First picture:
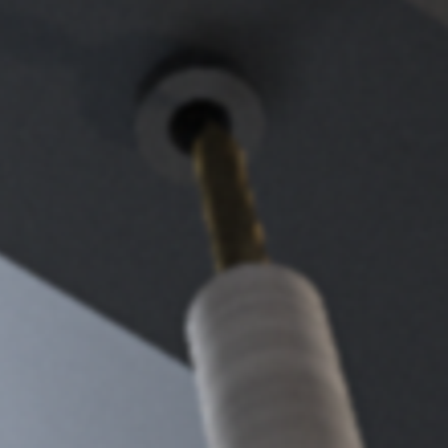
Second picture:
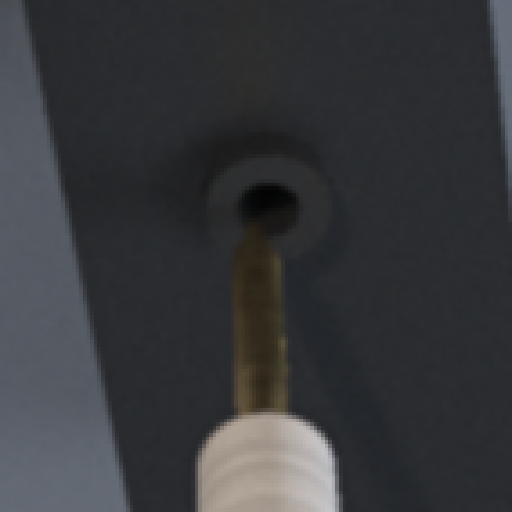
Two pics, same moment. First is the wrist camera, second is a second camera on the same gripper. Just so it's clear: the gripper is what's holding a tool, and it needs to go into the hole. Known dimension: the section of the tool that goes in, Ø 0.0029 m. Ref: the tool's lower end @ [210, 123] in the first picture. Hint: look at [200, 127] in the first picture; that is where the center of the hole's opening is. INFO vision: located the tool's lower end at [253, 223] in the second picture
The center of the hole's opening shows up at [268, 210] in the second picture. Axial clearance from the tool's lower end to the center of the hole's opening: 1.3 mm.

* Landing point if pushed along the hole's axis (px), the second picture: [252, 213]
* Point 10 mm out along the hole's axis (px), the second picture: [273, 294]
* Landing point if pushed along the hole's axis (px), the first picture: [208, 114]
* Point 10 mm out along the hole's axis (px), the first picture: [215, 198]
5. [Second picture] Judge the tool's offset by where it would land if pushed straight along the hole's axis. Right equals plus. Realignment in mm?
1.0 mm
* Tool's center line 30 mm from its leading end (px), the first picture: [264, 362]
